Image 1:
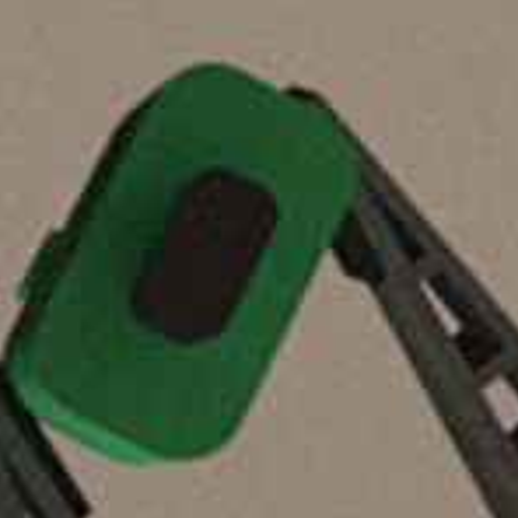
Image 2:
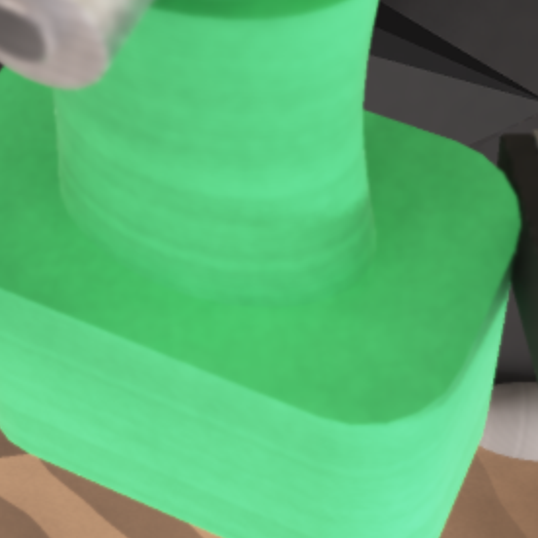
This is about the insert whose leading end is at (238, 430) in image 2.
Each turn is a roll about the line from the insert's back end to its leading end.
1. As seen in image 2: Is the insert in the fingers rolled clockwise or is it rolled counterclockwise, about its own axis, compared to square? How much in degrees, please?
clockwise, 26°
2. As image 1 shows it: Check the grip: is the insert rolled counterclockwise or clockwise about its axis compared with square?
counterclockwise
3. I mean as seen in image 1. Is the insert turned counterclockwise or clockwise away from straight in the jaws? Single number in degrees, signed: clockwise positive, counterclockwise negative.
-26
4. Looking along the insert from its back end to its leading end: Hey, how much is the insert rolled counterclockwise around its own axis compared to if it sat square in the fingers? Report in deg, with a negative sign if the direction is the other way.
-26
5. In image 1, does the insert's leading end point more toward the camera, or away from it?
toward
